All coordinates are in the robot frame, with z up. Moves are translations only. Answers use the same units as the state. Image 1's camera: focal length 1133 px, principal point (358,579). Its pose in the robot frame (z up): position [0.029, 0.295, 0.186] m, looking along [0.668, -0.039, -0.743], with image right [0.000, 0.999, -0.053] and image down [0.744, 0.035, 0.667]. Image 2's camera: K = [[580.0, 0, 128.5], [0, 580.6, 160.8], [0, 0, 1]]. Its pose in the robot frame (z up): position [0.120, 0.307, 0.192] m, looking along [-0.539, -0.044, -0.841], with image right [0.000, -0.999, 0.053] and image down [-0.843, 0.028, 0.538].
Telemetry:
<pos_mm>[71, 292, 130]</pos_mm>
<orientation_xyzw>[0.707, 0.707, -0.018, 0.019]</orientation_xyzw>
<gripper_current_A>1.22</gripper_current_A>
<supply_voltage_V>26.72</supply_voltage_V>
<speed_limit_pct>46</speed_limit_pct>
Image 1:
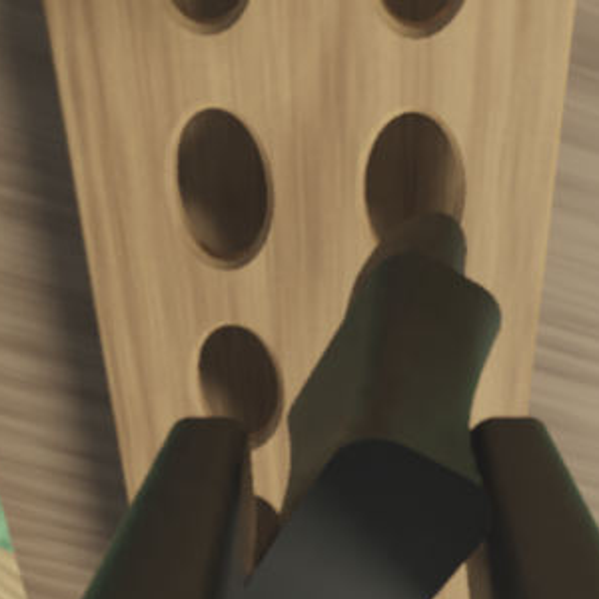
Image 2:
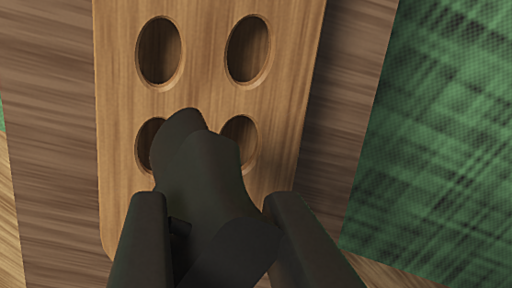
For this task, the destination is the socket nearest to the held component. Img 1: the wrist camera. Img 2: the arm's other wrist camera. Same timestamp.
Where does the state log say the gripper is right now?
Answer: [71, 292, 130]

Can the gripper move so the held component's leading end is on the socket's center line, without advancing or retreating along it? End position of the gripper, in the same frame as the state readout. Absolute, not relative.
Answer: [75, 292, 130]

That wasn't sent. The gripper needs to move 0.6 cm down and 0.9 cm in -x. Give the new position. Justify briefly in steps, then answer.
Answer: Now at [71, 292, 130]
Move by [-9, 0, -6]
x: 71 - 9 = 62
y: 292 + 0 = 292
z: 130 - 6 = 124
Answer: [62, 292, 124]
